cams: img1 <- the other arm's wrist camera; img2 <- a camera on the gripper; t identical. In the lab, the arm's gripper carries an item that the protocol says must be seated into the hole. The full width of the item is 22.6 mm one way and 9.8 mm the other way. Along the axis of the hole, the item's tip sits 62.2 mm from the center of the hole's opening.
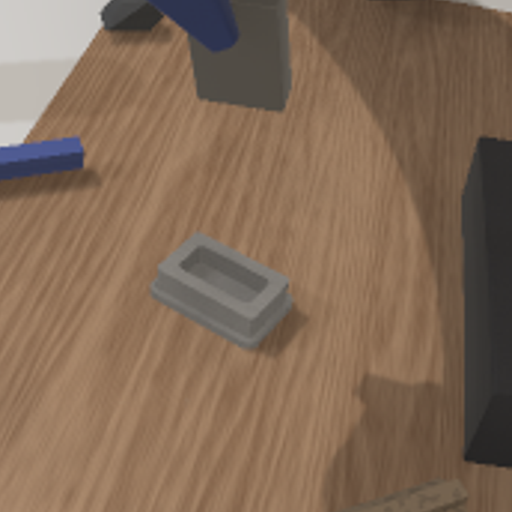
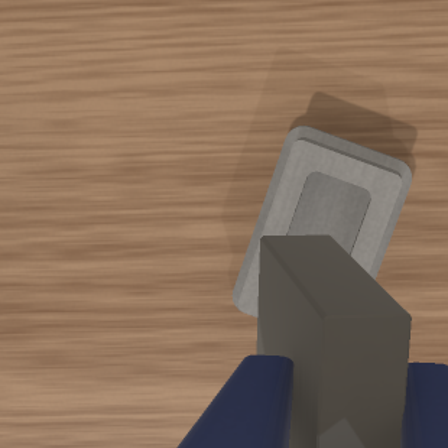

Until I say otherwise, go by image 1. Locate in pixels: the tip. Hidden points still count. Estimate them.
(244, 92)
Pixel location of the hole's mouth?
(223, 273)
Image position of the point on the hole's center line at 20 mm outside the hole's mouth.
(230, 221)
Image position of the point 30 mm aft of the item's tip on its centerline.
(235, 3)
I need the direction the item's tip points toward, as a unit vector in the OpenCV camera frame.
[0.17, 0.65, 0.74]
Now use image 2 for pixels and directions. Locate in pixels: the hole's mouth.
(318, 244)
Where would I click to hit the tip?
(292, 316)
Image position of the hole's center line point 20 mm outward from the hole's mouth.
(313, 262)
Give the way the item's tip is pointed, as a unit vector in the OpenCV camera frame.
[-0.25, -0.33, 0.91]
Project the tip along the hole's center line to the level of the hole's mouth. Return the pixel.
(316, 245)
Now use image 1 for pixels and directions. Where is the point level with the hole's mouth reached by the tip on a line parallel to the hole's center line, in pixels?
(223, 272)
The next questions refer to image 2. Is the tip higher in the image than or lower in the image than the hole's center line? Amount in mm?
lower, 0.2 mm
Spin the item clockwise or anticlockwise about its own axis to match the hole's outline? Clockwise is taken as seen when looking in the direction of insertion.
clockwise
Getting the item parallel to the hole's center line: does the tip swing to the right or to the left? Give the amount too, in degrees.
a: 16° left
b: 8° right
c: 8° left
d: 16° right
d
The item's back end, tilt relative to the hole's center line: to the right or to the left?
right
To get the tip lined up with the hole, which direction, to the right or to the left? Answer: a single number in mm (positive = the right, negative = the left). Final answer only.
0.5
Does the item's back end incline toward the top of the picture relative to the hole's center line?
no
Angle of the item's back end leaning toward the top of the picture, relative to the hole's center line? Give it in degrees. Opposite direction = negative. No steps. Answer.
-6
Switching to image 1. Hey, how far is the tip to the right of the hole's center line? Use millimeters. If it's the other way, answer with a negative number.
-0.1
